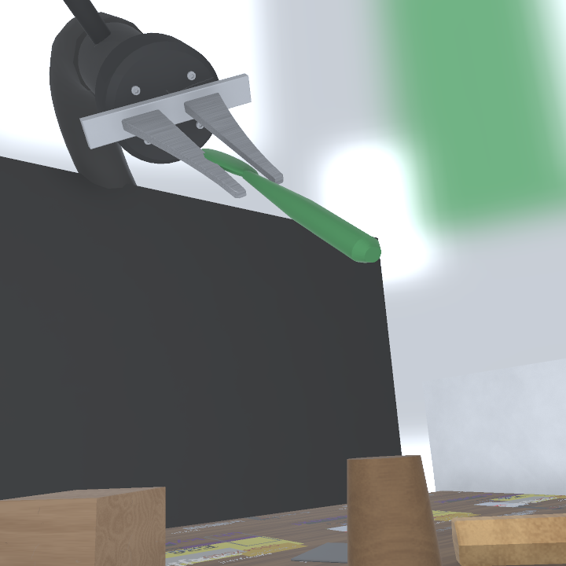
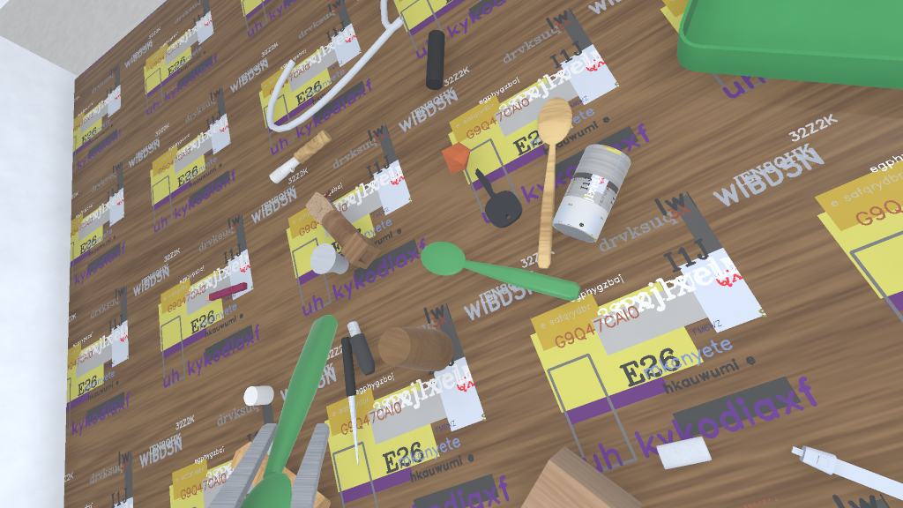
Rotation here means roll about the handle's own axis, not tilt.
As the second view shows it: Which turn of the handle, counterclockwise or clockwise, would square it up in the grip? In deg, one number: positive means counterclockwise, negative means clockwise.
-30.3

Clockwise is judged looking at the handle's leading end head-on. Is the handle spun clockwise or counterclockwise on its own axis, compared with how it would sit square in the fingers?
clockwise

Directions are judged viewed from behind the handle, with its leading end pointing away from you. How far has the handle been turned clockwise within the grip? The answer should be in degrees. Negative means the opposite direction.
-30.3

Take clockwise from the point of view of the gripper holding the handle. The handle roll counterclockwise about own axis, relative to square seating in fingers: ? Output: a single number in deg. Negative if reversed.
+30.3
